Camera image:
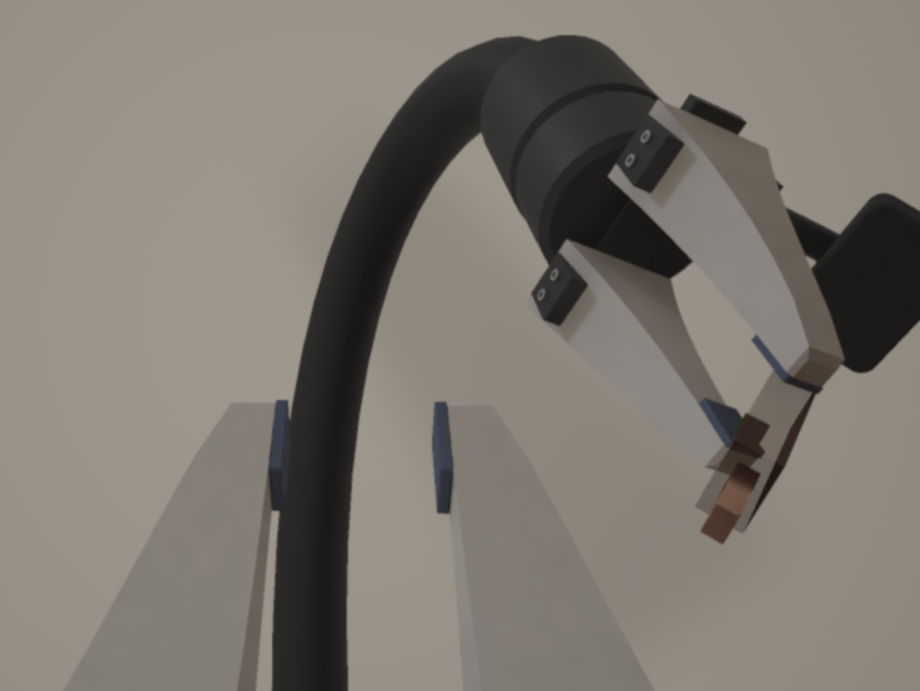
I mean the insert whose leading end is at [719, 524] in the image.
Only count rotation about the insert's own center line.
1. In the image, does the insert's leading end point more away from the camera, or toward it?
Toward
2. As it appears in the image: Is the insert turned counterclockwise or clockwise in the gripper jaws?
Counterclockwise
